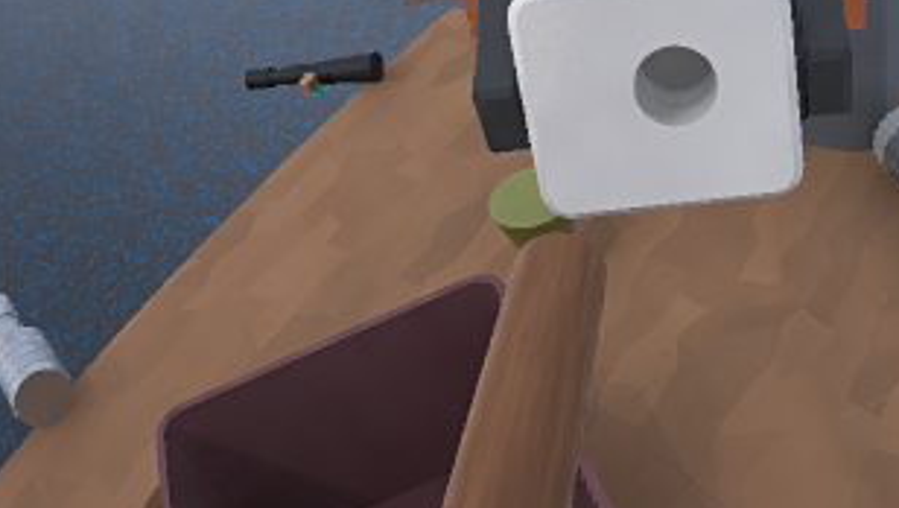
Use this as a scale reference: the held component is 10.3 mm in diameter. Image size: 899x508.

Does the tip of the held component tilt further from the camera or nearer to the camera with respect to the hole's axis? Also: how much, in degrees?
nearer, 5°
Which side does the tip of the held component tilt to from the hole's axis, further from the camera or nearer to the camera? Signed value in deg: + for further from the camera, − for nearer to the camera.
-5
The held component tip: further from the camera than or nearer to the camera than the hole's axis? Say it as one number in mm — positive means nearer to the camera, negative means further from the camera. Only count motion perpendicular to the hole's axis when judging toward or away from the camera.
-15.0
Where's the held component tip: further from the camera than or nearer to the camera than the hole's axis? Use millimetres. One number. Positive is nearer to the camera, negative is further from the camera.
-15.0
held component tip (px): (561, 272)
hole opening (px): (675, 86)
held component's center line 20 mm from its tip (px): (533, 393)
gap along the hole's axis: 24.8 mm
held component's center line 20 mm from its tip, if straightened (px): (536, 379)
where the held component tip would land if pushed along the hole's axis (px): (583, 180)
